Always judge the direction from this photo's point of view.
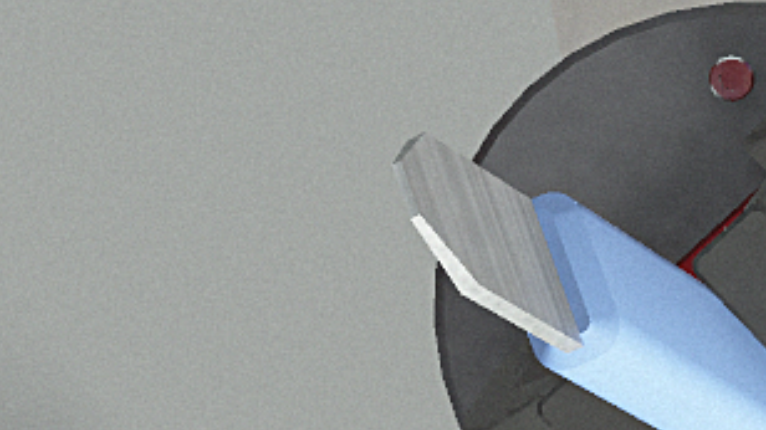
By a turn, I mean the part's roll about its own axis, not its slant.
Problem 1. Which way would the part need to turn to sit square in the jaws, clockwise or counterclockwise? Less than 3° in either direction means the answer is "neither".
counterclockwise
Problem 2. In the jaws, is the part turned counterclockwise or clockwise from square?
clockwise
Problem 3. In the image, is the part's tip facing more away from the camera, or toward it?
toward
